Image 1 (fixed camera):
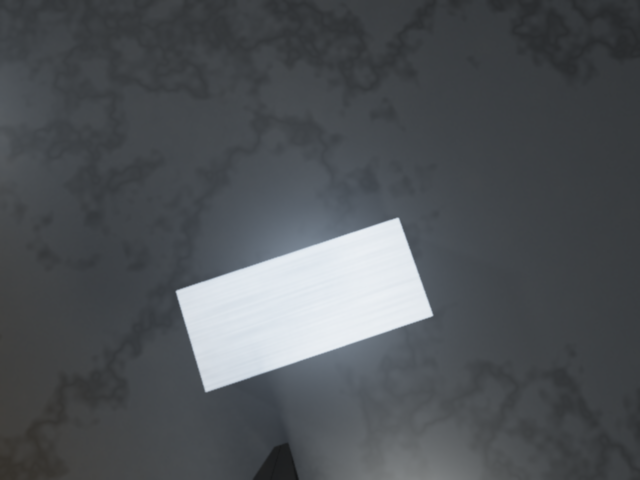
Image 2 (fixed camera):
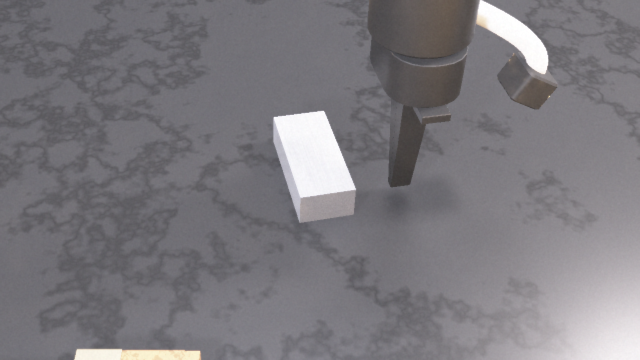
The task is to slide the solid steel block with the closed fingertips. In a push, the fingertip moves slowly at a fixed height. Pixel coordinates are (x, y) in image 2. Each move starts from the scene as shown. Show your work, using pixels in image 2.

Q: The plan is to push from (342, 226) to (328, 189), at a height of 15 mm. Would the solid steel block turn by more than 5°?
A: Center of mass: (312, 164)
Looking along the push, its line passes 4 mm right of the center of mass.
That leaves almost no lever to turn it.
Answer: No

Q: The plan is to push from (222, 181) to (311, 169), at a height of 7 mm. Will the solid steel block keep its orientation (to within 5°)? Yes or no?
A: Center of mass: (312, 164)
The line of the push goes through the center of mass.
That leaves almost no lever to turn it.
Answer: Yes

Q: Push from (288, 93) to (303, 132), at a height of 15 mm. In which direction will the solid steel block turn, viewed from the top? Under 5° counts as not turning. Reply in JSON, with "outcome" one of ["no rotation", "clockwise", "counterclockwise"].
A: Center of mass: (312, 164)
Looking along the push, its line passes 1 mm left of the center of mass.
That leaves almost no lever to turn it.
Answer: {"outcome": "no rotation"}

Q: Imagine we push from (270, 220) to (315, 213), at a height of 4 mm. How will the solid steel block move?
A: Center of mass: (312, 164)
Looking along the push, its line passes 42 mm right of the center of mass.
Pushing on the right turns it counterclockwise.
Answer: It slides, and turns counterclockwise by about 20° (seen from above).

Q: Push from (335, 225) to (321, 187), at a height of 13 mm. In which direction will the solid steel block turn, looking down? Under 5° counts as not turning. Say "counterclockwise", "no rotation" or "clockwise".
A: Center of mass: (312, 164)
The line of the push goes through the center of mass.
That leaves almost no lever to turn it.
Answer: no rotation

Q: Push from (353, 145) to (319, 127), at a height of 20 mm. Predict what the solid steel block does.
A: Center of mass: (312, 164)
Looking along the push, its line passes 29 mm right of the center of mass.
Pushing on the right turns it counterclockwise.
Answer: It slides, and turns counterclockwise by about 15° (seen from above).
